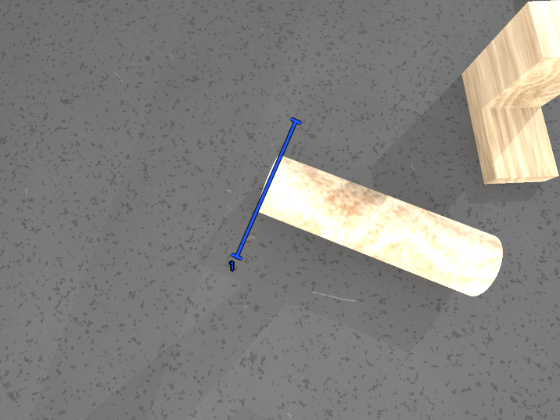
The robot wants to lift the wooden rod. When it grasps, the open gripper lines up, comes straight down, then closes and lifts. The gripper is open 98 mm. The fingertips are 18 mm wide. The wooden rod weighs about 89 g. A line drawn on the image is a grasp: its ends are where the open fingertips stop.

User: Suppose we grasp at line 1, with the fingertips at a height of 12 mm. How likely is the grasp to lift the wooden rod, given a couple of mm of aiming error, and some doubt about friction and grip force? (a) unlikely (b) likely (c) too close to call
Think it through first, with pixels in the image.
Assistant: Open fingertips: (236, 256) and (295, 121)
Way in: clear.
The fingers overlap it by 25 mm from their tips.
Width at the pads: 37 mm
Once gripped, the pads press on it head-on.
Weight: about 89 g
Center of mass: (371, 223), 65 mm horizontally from the middle of where it's gripped
The pads can hold that.
Answer: b
